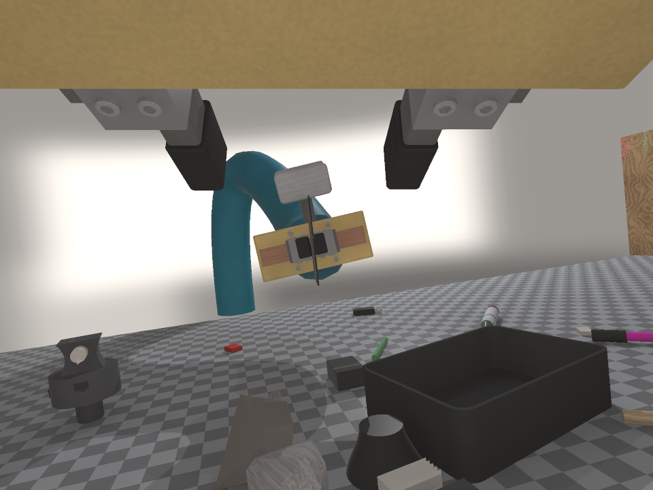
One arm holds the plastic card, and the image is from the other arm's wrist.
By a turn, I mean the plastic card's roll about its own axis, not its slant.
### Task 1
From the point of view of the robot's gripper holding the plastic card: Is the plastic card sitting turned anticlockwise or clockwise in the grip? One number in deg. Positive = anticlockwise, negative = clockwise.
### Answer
7
